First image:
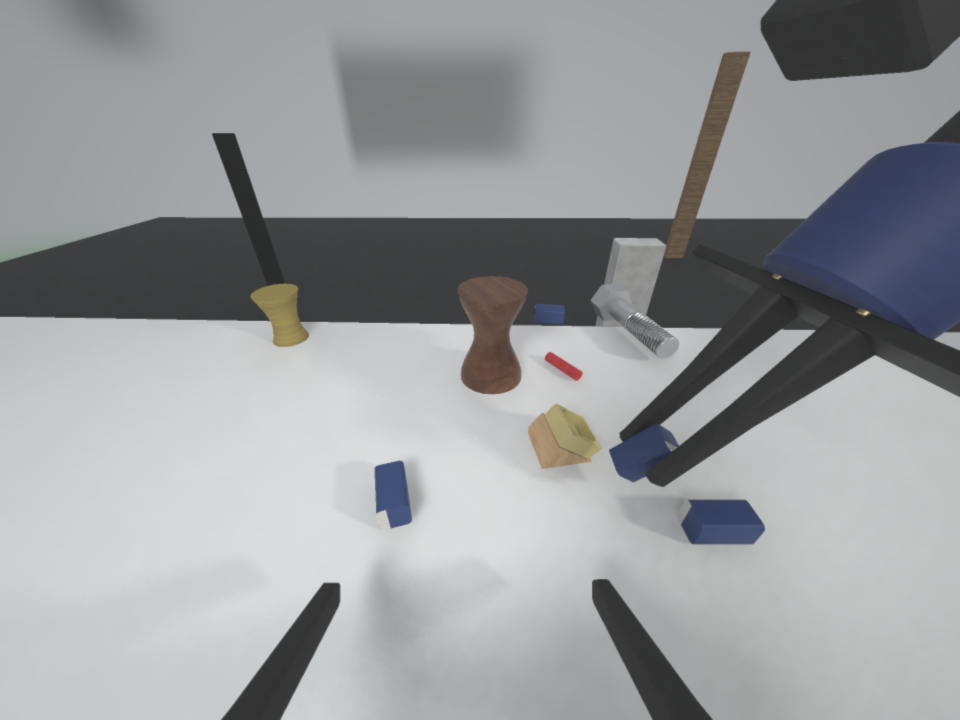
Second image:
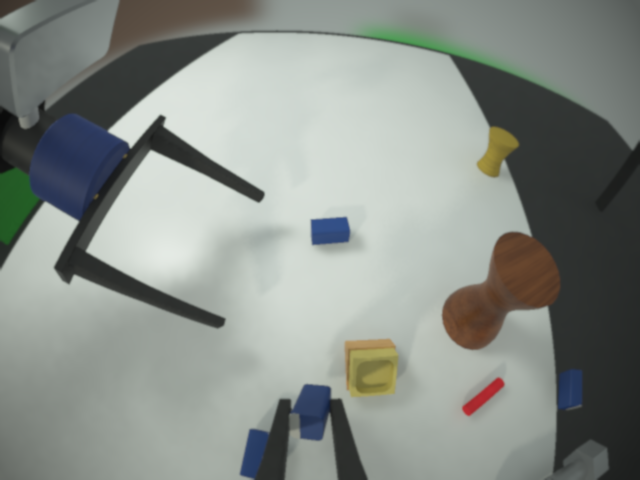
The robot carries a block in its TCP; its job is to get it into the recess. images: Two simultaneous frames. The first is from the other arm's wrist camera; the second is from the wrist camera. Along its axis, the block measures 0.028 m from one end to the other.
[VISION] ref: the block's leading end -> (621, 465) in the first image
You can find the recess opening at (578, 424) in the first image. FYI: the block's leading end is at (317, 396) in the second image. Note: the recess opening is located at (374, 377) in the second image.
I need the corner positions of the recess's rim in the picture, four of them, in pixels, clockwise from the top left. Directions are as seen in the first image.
(559, 406), (583, 418), (598, 443), (573, 432)
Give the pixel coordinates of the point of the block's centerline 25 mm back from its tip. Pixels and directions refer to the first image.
(664, 443)
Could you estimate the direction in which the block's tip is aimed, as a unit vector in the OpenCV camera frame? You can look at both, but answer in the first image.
[-0.63, 0.58, 0.52]
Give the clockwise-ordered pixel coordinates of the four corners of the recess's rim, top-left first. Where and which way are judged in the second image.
(356, 361), (394, 359), (391, 391), (355, 394)
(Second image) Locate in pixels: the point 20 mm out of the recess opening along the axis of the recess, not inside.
(383, 394)
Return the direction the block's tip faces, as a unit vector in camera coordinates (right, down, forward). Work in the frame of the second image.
[0.18, -0.03, 0.98]
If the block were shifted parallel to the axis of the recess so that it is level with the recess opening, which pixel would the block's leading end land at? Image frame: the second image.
(316, 390)
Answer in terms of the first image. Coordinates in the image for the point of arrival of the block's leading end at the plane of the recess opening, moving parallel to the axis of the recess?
(613, 472)
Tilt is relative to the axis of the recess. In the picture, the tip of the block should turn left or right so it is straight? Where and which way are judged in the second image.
left
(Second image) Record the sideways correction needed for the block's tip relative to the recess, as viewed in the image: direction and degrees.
Left, 12°
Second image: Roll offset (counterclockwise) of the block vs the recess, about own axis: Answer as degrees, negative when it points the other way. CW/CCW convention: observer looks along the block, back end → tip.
0
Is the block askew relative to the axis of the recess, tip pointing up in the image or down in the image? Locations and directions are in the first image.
up
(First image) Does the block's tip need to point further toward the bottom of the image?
Yes
